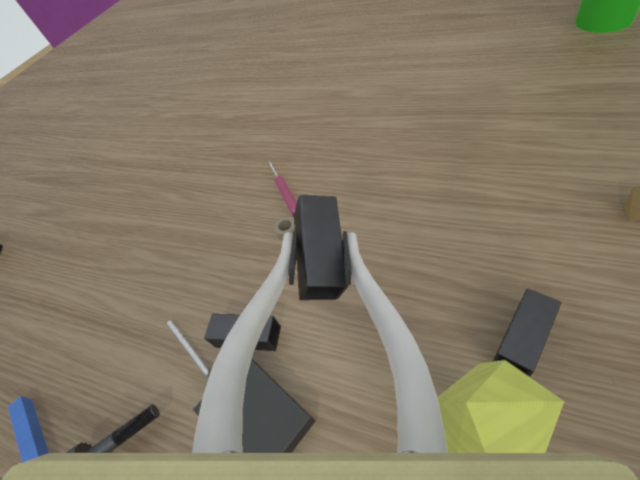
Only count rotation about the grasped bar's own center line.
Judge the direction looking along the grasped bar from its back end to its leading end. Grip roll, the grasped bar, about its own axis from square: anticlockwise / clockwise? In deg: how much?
Clockwise, 12.9 deg
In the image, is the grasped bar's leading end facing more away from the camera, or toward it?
Away
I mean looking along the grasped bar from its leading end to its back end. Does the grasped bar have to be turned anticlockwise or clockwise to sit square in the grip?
Clockwise
